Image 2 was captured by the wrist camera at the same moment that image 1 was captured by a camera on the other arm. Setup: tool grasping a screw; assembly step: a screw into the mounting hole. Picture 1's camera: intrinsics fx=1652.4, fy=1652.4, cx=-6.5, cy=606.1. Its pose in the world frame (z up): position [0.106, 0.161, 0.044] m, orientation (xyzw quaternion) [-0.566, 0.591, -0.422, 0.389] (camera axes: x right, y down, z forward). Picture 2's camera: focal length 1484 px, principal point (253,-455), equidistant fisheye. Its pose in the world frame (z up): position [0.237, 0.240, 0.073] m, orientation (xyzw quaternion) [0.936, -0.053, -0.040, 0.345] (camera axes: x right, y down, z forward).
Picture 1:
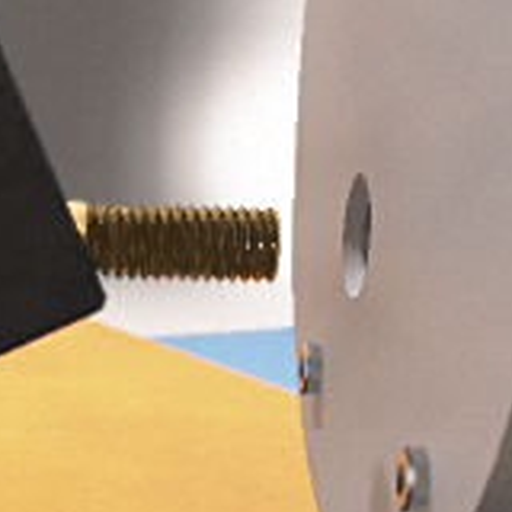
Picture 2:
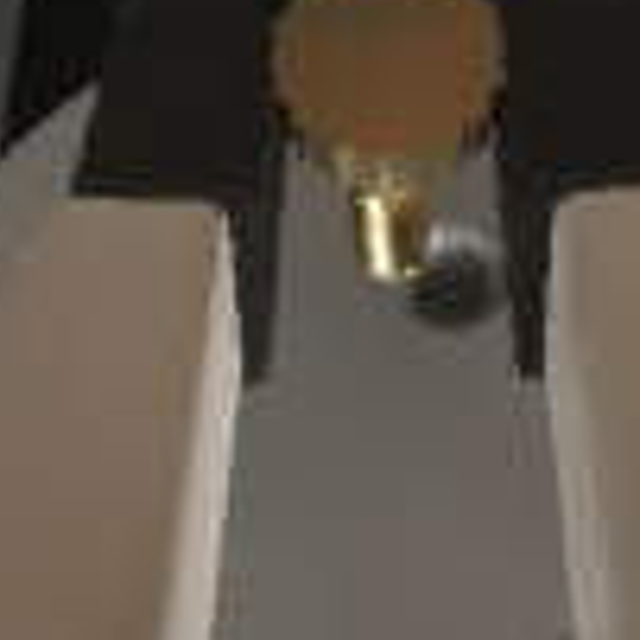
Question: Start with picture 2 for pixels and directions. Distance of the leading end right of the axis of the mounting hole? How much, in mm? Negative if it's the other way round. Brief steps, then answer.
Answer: Leading end at (390,244), mounting hole at (453,278)
Gap along the axis ≈ 7.2 mm
Pushed straight in, it lands at (391,278)
Its miss has a component of 61.9 px left
Scale that way ≈ 12.44 px/mm
Offset = 61.9 / 12.44 = 5.0 mm
=> -5.0
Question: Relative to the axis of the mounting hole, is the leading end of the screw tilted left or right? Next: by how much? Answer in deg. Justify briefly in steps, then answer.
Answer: Leading end at (390,244)
30 mm back along its center line: (388,52)
If it were straight, that would be at (388,52)
The difference has a component of 0.0 px left
At about 16.7 px/mm, that's 0.0 / 16.7 = 0.0 mm
Its rear end leans asin(0.0 / 30) = 0° that way
=> 0 degrees
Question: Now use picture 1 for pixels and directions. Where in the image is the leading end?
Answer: (275,244)
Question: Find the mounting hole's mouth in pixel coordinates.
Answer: (356,235)
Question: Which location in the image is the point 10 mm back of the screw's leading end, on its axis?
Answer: (143,242)
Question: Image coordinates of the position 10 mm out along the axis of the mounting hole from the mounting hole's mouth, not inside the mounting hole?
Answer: (229,233)
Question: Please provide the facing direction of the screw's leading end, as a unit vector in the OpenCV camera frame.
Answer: [1.00, 0.01, 0.02]
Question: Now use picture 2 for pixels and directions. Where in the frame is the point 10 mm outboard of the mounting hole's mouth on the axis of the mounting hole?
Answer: (457,231)
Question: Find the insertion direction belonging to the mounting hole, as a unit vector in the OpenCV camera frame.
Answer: [0.08, 0.76, 0.65]
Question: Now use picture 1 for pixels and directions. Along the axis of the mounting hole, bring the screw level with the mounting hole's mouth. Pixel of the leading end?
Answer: (370,246)
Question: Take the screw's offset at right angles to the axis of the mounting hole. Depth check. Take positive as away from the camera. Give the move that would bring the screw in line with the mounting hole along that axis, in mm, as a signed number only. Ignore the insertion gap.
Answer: +4.9
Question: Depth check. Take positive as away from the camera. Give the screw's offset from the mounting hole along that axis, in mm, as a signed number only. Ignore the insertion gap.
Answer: -4.9
